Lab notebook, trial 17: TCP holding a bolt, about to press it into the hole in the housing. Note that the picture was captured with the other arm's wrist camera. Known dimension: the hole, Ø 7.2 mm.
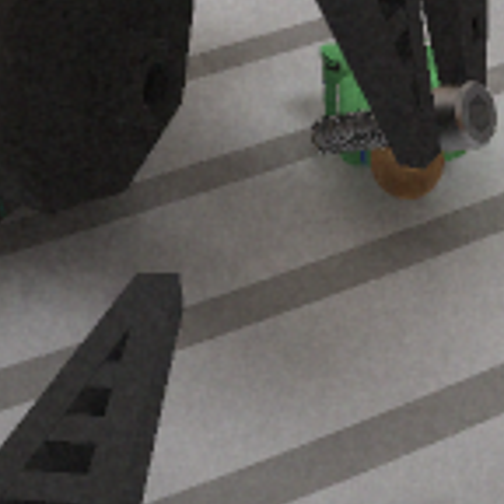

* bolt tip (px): (323, 135)
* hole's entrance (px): (160, 86)
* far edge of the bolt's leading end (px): (336, 138)
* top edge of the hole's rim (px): (166, 64)
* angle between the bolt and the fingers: 73.0°
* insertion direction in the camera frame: [-0.88, -0.20, 0.43]
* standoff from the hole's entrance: 30 mm
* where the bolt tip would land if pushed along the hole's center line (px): (165, 88)

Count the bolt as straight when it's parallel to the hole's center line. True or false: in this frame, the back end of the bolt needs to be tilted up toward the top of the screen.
False

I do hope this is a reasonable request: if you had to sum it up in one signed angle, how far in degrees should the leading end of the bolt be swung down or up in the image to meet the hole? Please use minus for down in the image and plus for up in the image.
+17.8°

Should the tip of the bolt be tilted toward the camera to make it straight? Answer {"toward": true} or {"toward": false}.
{"toward": true}

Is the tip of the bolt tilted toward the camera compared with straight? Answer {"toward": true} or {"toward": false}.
{"toward": false}

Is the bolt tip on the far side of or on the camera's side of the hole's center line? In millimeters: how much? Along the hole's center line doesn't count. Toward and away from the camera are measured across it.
far side, 1 mm
